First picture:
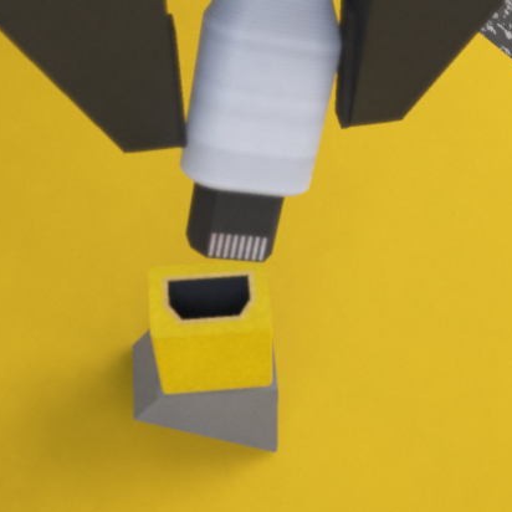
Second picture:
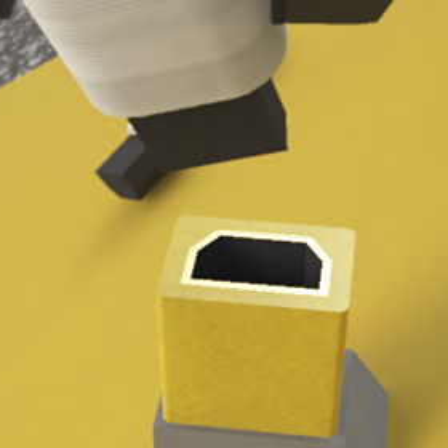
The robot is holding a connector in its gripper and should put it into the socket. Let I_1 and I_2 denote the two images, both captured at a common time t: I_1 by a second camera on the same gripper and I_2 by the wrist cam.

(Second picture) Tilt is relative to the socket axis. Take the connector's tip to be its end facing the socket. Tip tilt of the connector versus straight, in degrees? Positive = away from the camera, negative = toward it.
+24°
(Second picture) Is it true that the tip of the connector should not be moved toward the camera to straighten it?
No
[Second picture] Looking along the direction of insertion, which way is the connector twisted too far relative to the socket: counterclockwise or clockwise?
counterclockwise
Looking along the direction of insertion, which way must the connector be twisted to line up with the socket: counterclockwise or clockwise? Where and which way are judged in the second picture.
clockwise
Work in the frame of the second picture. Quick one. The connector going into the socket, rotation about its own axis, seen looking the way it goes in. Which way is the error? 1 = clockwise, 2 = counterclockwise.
2
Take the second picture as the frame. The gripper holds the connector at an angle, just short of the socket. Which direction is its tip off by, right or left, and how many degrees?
Right, 17 degrees
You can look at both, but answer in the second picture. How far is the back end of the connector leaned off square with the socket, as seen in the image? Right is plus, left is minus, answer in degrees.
-17°
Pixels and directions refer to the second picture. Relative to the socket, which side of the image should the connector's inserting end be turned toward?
Left
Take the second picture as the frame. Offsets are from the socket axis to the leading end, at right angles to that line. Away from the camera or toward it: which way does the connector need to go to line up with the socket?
toward
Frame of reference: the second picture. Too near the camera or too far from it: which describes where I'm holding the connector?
Too far from it.
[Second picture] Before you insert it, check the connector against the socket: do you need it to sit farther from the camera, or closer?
Closer
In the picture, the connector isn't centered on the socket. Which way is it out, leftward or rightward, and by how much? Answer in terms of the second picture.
Leftward, 3.5 mm
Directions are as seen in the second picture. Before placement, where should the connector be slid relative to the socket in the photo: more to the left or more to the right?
It should be slid more to the right.
